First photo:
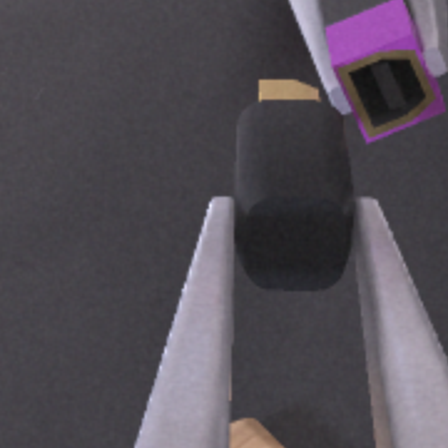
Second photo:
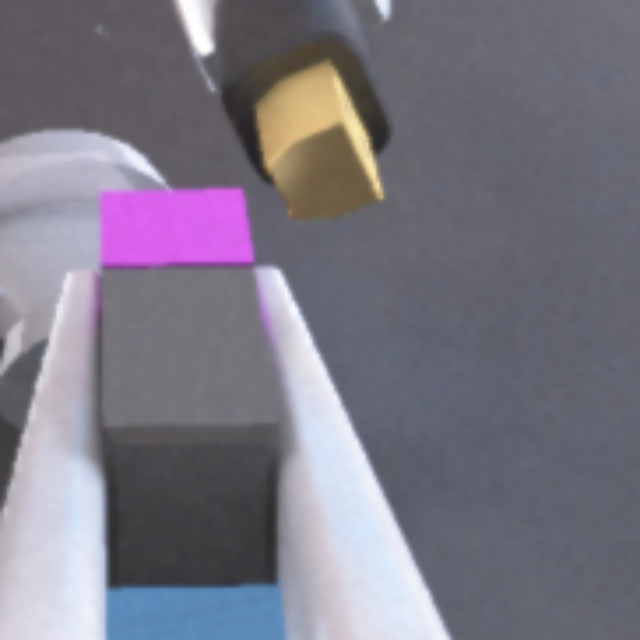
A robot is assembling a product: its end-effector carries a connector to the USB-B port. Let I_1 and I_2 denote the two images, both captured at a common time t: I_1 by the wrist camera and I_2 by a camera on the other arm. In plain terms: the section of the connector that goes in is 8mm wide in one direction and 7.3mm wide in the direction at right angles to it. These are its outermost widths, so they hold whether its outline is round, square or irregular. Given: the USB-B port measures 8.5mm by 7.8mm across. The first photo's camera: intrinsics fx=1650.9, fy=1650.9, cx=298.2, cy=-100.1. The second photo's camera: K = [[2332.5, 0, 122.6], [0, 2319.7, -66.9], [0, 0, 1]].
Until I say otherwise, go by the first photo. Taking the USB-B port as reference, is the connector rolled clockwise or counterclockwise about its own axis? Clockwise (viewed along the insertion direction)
Clockwise
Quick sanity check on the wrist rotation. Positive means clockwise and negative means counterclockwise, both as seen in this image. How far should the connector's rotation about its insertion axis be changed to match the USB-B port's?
-24.7°
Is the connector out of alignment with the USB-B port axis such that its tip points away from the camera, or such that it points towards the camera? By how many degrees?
Away, 2.4°
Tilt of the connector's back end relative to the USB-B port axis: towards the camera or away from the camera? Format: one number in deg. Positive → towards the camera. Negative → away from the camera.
+2.4
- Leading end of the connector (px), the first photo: [288, 109]
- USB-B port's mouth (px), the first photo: [389, 89]
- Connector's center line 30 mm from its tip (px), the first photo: [294, 219]
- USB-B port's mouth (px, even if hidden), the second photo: [171, 258]
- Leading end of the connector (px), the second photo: [321, 177]
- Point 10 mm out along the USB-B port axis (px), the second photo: [166, 206]
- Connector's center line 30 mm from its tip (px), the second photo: [290, 33]
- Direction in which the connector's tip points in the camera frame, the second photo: [0.02, 0.34, -0.94]
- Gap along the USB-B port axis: 4.7 mm
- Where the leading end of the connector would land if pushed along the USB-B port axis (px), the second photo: [327, 200]
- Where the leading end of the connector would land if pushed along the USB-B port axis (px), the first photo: [286, 93]
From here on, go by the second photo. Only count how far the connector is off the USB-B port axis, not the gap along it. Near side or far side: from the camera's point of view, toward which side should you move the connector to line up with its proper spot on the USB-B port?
Far side
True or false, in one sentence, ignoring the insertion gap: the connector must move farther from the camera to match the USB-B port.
True, it must move farther from the camera.
